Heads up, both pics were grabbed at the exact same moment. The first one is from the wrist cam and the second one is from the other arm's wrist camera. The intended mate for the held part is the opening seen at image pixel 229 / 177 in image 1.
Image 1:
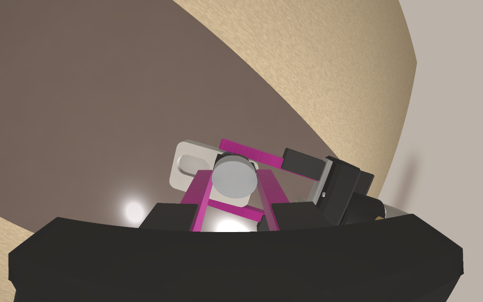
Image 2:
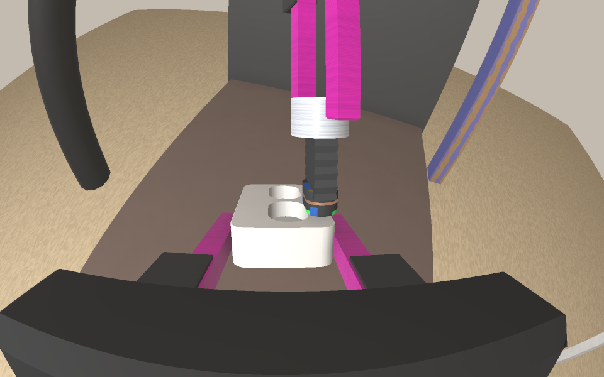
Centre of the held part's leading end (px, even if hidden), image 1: (234, 161)
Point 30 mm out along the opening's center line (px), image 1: (228, 186)
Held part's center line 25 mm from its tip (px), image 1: (234, 168)
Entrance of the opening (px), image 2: (287, 210)
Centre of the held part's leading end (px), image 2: (319, 206)
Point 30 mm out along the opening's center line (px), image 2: (288, 154)
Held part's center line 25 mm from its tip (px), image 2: (319, 161)
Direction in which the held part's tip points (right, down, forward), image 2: [0.00, 0.96, 0.29]
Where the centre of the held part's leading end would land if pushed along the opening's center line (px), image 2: (318, 210)
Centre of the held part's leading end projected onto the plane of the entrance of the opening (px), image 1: (234, 161)
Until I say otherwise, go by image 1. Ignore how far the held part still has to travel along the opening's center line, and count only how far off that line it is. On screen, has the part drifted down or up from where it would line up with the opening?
Up
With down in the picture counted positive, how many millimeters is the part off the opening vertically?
-16 mm
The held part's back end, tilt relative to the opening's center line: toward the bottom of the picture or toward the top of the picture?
Down
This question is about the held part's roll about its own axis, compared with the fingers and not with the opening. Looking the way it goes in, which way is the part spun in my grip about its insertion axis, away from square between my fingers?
Clockwise
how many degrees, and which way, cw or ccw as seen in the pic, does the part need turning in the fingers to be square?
15.3° ccw
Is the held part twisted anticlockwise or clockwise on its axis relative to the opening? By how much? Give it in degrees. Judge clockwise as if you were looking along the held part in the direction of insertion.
0.8 deg anticlockwise
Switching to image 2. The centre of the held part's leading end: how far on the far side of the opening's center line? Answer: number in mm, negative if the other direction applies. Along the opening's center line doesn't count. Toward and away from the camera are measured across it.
+2
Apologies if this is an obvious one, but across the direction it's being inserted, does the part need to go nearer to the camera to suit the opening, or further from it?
nearer
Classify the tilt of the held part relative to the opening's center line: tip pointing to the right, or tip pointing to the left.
Right
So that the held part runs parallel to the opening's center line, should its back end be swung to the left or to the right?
Right
